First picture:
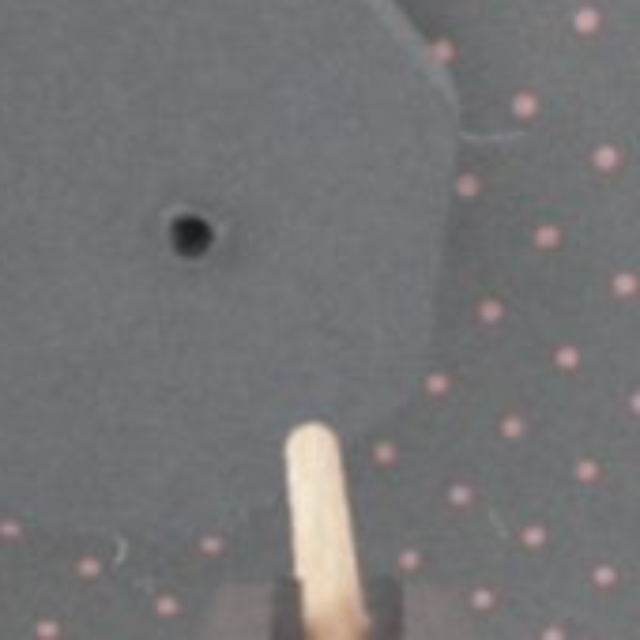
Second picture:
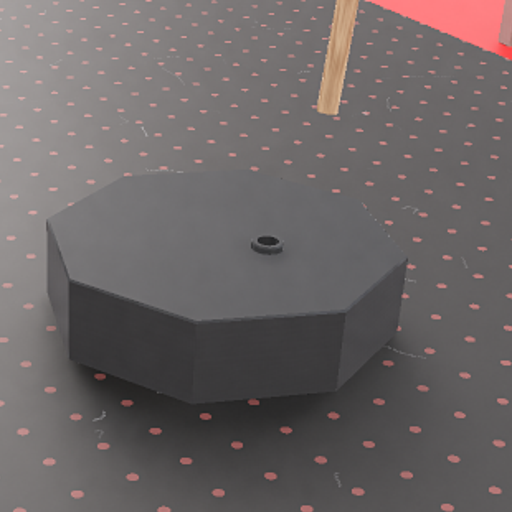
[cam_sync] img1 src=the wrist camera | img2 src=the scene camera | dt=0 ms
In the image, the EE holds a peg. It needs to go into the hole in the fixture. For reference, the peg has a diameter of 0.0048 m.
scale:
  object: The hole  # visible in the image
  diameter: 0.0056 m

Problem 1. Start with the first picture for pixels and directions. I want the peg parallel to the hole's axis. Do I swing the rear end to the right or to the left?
Left

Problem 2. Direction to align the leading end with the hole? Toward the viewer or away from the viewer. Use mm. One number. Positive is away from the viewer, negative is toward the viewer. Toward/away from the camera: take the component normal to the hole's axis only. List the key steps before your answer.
The first picture: leading end at (312, 448), hole at (190, 237)
The second picture: leading end at (326, 111), hole at (268, 240)
Let g be the gap along the axis, d the offset away from the first picture's camera, and s the offset to the right in the first picture
s ≈ 15.1 mm
In the first picture it looks 18.8 mm out along the axis: 0.38 g + 0.92 d - 0.1 s = 18.8
In the second picture it looks 30.4 mm out along the axis: 0.91 g - 0.38 d - 0.19 s = 30.4
Solving: g = 39.0 mm, d = 5.9 mm
=> -5.9

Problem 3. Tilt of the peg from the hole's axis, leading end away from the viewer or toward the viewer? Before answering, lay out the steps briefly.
Leading end at (312, 448)
30 mm back along its center line: (327, 582)
If it were straight, that would be at (313, 621)
The difference has a component of 37.9 px toward the viewer
At about 9.91 px/mm, that's 37.9 / 9.91 = 3.8 mm
Its rear end leans asin(3.8 / 30) = 7° that way, so its leading end points away from the viewer
=> Away

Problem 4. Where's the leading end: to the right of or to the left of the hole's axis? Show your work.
Leading end at (312, 448), hole at (190, 237)
Gap along the axis ≈ 39.2 mm
Pushed straight in, it lands at (310, 292)
Its miss has a component of 123.9 px to the right
Scale that way ≈ 8.2 px/mm
Offset = 123.9 / 8.2 = 15.1 mm
=> Right

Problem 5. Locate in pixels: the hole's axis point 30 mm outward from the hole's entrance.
(172, 344)

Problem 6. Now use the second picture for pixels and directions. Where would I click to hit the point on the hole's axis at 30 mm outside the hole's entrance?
(277, 128)

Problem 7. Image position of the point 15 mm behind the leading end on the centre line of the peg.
(339, 45)

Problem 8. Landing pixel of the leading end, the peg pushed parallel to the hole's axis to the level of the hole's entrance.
(310, 265)
